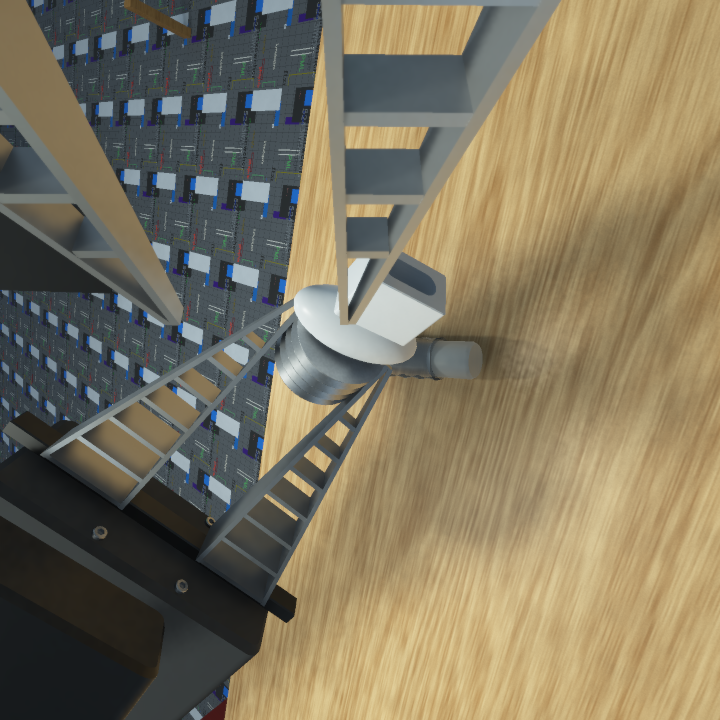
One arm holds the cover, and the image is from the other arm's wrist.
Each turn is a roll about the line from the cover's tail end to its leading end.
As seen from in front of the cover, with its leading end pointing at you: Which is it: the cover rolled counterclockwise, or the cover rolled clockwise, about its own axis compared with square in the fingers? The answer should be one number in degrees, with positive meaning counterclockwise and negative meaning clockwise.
19.1
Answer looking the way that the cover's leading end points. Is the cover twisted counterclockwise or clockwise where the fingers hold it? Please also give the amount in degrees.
19.1° clockwise
